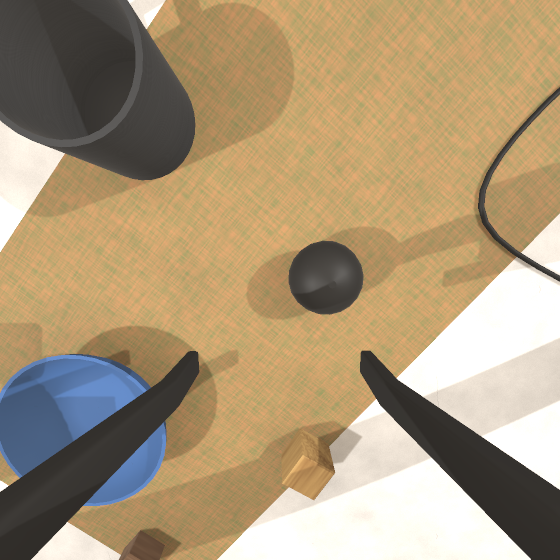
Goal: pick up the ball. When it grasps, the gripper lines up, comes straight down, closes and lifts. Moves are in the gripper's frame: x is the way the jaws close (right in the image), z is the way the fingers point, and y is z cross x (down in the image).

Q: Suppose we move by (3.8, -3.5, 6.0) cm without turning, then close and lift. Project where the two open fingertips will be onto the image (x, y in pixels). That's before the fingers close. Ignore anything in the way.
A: (272, 279) and (388, 278)

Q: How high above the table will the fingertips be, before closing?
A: 3.2 cm

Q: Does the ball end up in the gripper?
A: Yes
